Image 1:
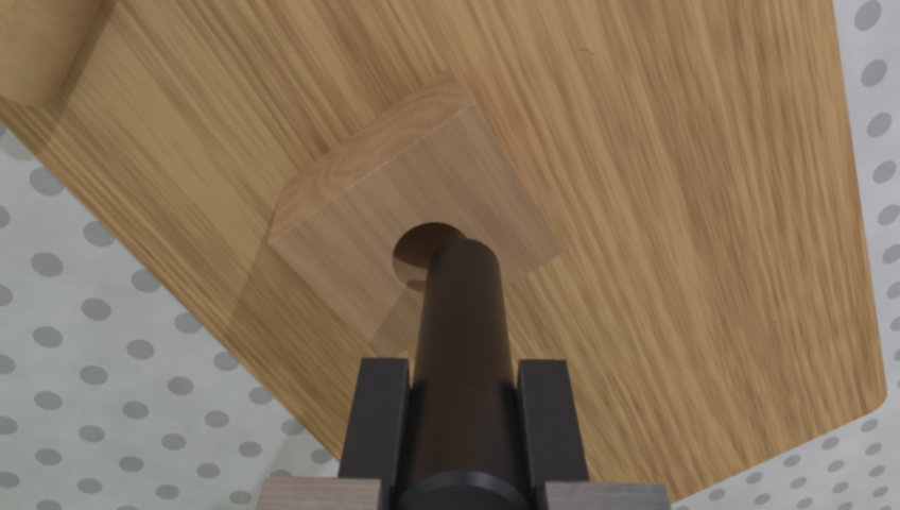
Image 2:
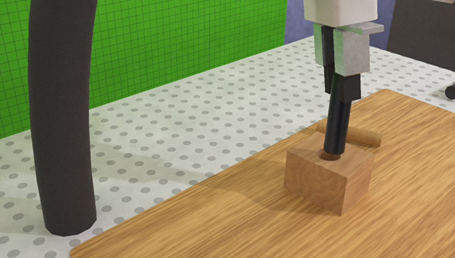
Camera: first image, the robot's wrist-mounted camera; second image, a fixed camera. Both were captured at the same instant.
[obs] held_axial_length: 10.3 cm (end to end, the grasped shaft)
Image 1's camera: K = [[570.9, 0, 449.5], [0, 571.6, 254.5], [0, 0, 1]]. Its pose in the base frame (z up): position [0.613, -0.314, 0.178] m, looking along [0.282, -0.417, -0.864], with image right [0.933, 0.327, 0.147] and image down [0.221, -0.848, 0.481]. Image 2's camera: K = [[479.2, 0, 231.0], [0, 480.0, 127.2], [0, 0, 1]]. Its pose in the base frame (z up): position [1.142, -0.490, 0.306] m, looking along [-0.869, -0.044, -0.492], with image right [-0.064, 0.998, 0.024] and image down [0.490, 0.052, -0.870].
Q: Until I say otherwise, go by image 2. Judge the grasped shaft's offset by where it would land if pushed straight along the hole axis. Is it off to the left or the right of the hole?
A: right

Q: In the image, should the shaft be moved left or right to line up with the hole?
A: Left

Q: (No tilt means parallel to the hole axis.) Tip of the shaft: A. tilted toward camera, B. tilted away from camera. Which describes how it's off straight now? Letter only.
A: A

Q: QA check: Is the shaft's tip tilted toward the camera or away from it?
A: The tip is tilted 11° toward the camera.

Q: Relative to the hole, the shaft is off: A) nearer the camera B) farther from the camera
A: A
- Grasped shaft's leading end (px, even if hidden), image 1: (463, 269)
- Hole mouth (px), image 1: (432, 258)
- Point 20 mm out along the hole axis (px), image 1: (440, 289)
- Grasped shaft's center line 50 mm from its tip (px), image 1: (463, 354)
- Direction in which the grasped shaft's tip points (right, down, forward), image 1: [0.02, -0.41, 0.91]
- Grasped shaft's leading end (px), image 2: (333, 151)
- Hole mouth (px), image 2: (328, 154)
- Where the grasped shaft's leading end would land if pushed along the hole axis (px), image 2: (332, 158)
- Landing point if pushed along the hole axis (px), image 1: (459, 255)
